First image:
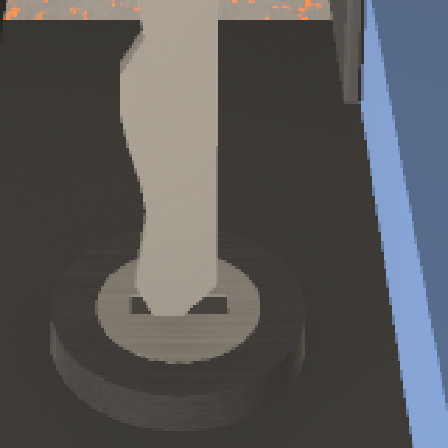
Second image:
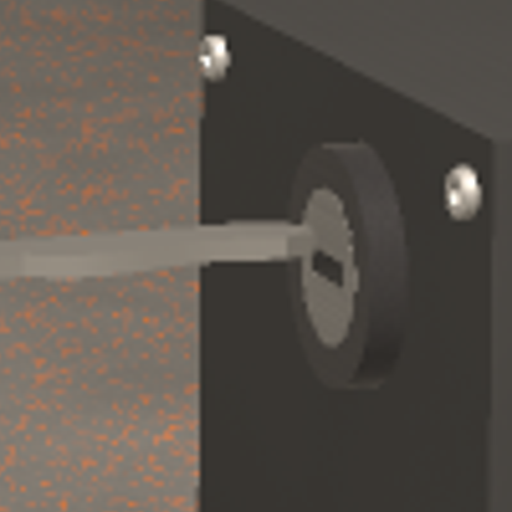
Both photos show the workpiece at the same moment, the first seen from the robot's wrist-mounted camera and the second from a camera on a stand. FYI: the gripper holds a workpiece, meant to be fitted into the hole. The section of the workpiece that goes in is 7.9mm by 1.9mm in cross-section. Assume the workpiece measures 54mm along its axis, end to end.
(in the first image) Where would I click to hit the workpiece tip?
[167, 308]

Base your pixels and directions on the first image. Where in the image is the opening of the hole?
[178, 305]

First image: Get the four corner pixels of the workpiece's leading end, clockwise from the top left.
[153, 300], [182, 300], [182, 316], [153, 316]

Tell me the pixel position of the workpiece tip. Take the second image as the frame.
[309, 239]

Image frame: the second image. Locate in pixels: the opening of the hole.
[327, 267]

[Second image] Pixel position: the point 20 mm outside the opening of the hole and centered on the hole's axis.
[109, 283]

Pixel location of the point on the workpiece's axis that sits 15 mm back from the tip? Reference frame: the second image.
[145, 251]

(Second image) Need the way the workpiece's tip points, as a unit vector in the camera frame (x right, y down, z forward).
[0.92, -0.03, 0.39]

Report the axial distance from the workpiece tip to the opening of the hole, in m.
0.002

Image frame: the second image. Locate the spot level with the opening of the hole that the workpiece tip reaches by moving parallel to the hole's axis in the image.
[331, 237]

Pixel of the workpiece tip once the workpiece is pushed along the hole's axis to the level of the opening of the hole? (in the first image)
[167, 328]

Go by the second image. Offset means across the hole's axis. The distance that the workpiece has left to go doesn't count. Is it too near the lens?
Yes

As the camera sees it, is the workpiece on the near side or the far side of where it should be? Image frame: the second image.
the near side

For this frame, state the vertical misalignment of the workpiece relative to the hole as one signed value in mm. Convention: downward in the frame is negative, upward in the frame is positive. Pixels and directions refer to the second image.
+3 mm

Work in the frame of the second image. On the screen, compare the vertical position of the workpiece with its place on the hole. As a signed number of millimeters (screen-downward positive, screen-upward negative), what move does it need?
+3 mm
